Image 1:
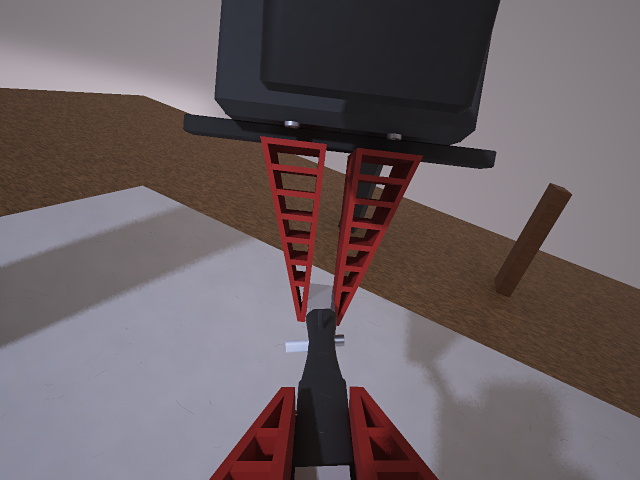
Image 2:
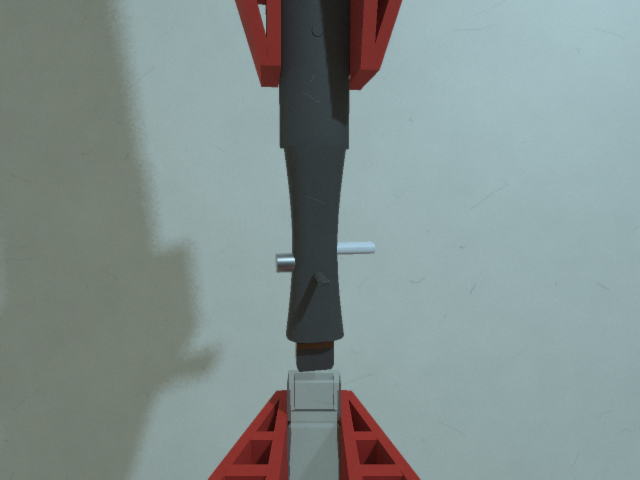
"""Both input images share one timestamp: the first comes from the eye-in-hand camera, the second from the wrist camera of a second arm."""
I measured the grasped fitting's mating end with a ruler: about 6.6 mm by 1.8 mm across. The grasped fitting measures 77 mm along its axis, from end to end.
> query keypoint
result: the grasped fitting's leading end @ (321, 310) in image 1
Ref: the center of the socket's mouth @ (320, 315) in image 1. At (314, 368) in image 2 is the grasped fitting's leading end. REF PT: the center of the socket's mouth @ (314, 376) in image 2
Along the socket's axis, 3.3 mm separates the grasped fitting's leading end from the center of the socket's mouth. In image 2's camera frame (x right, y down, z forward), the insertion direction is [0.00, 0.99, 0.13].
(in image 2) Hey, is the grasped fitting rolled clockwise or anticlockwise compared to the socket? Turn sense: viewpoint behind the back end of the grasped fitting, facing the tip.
anticlockwise

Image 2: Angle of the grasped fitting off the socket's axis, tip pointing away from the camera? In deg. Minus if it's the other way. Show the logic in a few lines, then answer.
If it were straight, the grasped fitting would be seen about 63° from end-on
It's seen about 63° from end-on
Its back end leans 63 - 63 = 0°
=> 0

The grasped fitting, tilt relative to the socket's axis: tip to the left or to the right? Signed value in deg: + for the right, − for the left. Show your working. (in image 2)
Tip at (314, 368)
50 mm back along its center line: (314, 76)
If it were straight, that would be at (314, 76)
The difference has a component of 0.0 px to the left
At about 6.19 px/mm, that's 0.0 / 6.19 = 0.0 mm
Its back end leans asin(0.0 / 50) = 0° that way
=> 0

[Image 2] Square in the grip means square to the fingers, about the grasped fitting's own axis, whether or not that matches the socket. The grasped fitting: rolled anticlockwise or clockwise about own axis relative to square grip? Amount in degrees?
2° anticlockwise

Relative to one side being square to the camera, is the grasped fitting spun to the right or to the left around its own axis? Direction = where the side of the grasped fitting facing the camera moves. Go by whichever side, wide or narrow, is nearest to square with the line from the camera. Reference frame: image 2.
right

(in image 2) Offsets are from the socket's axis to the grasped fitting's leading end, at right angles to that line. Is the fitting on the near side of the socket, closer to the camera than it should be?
Yes
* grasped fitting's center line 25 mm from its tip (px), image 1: (321, 351)
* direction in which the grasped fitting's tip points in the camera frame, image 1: [0.01, -0.27, 0.96]
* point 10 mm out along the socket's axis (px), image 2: (314, 325)
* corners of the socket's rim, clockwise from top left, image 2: (294, 372), (333, 372), (334, 379), (294, 379)
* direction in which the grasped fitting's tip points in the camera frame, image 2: [0.00, 0.99, 0.13]
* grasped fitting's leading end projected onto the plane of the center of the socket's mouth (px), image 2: (314, 386)
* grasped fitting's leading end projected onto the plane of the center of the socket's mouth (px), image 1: (321, 306)

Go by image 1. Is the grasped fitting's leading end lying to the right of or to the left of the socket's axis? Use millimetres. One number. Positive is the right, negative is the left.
0.3
